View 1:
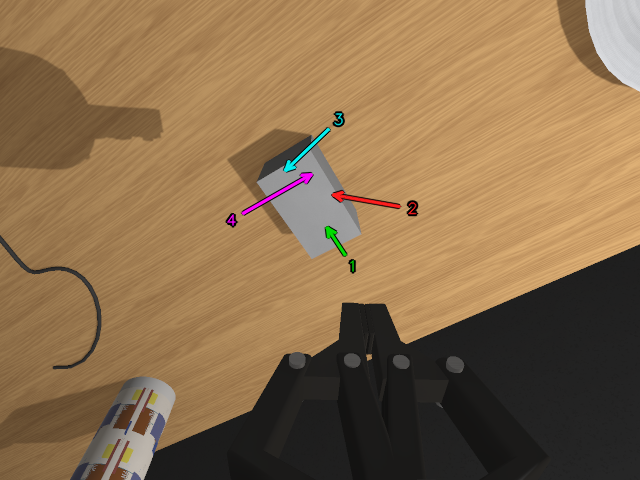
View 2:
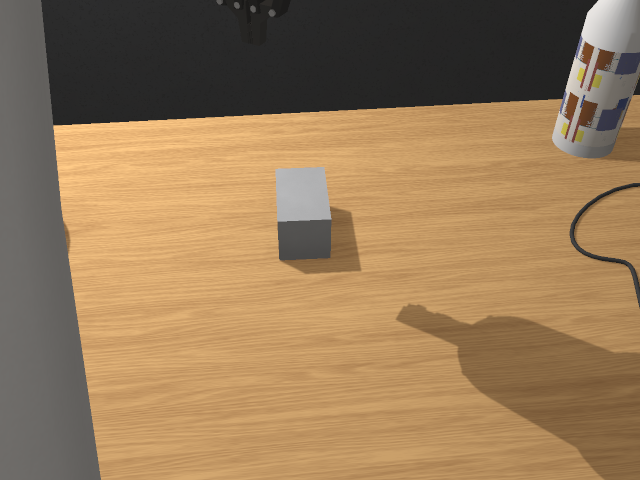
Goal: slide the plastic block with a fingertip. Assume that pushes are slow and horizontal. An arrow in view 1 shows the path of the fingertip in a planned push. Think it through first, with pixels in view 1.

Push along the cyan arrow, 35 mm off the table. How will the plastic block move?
Center of mass: [311, 197]
Path: [328, 129] to [285, 169]
Looking along the push, its line passes 33 mm right of the center of mass.
Pushing on the right turns it counterclockwise.
Answer: It slides, and turns counterclockwise by about 25° (seen from above).
